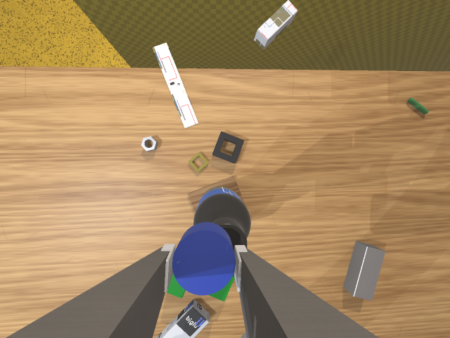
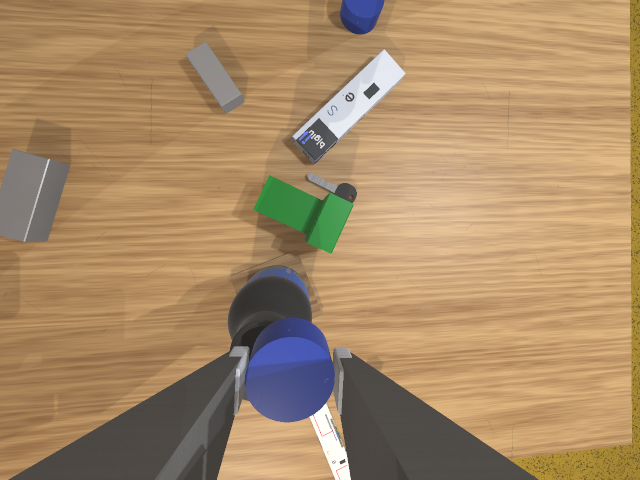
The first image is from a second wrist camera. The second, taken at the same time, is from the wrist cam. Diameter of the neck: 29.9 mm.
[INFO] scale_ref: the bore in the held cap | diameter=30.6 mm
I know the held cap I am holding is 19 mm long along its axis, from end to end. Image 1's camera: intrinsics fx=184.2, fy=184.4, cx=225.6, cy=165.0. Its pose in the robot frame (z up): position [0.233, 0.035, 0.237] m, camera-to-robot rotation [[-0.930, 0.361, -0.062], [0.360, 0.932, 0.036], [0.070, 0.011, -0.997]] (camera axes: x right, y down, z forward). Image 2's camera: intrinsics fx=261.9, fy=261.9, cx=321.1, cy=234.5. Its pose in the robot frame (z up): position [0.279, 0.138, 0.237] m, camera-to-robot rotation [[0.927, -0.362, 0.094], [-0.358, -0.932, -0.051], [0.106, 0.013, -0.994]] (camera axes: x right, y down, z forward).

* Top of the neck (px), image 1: [225, 245]
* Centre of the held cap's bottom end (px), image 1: [205, 249]
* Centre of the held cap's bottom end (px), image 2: [291, 354]
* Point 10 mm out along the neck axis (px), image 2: [259, 362]
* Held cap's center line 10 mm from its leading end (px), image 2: [290, 366]
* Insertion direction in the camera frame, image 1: [-0.07, -0.01, 1.00]
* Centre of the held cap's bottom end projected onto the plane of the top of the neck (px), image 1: [205, 246]
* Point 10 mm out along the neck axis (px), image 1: [226, 252]
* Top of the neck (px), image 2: [262, 352]
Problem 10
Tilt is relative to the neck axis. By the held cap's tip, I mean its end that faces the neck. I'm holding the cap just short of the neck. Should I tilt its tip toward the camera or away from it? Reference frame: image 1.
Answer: Toward the camera.
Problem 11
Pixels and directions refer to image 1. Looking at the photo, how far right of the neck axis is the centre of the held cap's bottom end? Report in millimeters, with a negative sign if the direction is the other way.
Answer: -13.6
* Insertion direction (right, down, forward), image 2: [-0.11, -0.01, 0.99]
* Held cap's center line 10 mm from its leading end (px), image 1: [204, 255]
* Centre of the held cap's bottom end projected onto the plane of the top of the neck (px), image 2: [291, 350]
